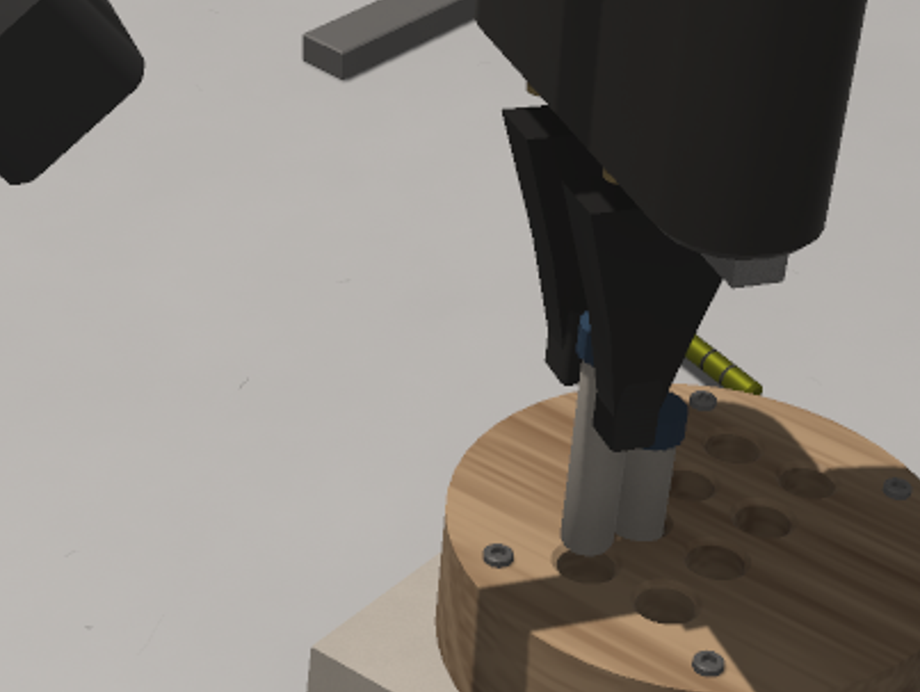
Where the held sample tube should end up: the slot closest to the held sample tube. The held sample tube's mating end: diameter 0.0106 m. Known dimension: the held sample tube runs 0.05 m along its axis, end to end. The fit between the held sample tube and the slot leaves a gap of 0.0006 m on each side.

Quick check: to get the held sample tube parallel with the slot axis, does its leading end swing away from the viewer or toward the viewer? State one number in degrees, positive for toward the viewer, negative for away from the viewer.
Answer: -0.2
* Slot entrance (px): (586, 561)
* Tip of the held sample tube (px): (586, 541)
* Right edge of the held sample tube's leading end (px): (610, 544)
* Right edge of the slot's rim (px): (616, 565)
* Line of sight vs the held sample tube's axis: 54.0 degrees
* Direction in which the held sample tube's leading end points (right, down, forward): [-0.10, 0.85, 0.52]
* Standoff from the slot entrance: 3.8 mm
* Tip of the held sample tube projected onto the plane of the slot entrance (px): (584, 556)
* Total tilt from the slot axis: 0.2 degrees
